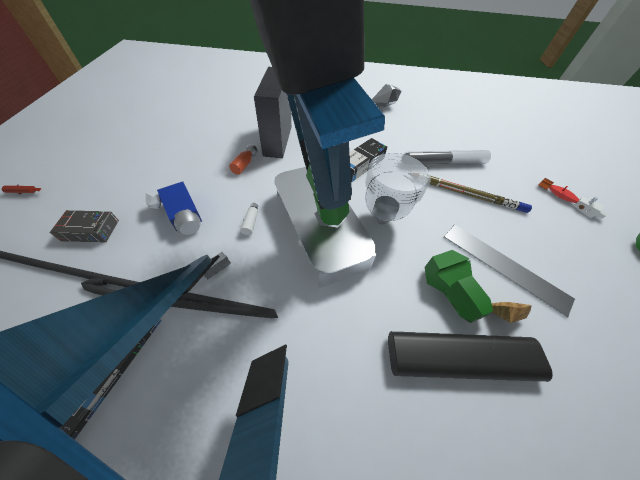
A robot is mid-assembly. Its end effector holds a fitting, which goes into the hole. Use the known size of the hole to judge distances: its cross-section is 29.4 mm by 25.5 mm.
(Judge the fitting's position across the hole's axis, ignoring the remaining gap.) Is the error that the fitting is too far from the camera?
No

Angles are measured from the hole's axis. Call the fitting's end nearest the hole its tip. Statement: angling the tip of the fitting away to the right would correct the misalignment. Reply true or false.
false

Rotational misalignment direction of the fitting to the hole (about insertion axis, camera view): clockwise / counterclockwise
clockwise

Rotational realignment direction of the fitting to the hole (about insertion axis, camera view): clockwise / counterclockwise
counterclockwise

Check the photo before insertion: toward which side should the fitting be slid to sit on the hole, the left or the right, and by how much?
The left, 3 mm

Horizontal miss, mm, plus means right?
3 mm
